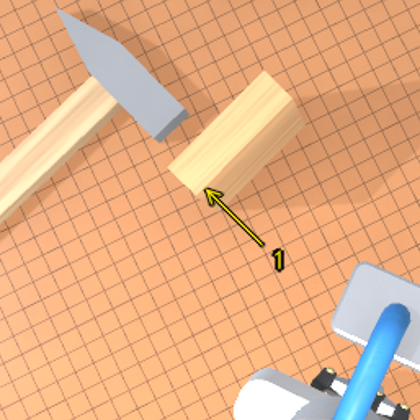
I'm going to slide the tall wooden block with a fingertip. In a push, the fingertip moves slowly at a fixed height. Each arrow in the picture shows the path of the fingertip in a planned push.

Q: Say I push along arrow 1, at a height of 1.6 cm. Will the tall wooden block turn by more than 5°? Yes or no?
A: Yes
